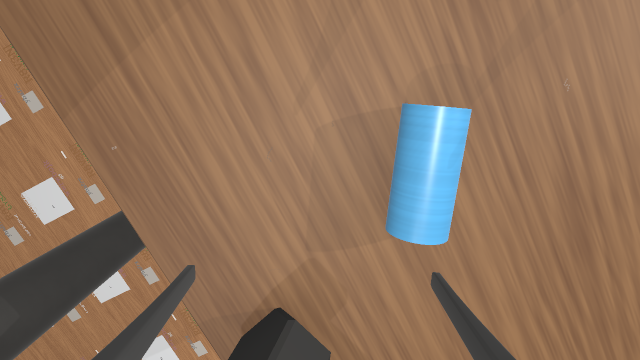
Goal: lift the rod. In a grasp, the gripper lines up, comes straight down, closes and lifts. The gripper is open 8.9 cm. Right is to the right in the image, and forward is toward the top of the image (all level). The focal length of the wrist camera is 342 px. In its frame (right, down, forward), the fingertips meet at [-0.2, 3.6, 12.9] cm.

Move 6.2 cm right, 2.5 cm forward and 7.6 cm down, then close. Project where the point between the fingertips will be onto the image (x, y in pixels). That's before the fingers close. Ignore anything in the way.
[423, 170]

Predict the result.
It's held firmly, and lifts cleanly.

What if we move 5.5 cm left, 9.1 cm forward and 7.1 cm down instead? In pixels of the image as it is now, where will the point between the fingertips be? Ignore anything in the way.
[209, 47]

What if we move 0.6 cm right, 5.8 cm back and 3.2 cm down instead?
[327, 348]

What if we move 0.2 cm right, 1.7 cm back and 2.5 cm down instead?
[319, 282]
